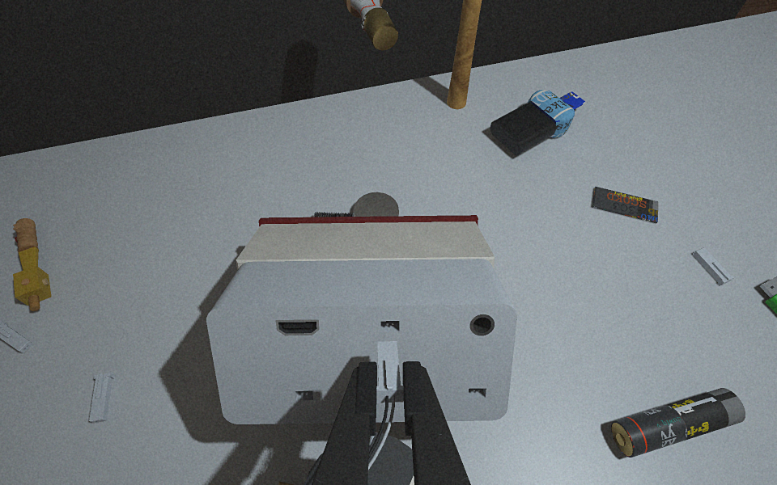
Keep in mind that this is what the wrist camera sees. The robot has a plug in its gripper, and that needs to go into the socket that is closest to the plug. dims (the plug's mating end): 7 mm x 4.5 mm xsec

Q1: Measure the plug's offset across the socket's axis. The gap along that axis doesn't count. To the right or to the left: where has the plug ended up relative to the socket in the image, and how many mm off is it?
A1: To the left, 1 mm
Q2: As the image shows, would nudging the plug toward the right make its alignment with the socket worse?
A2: No
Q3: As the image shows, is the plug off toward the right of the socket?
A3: No
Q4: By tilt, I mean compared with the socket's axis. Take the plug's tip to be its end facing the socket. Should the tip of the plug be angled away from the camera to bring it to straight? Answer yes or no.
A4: yes
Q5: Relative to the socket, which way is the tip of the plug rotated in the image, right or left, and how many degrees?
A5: Left, 2 degrees
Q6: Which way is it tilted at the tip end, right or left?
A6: left
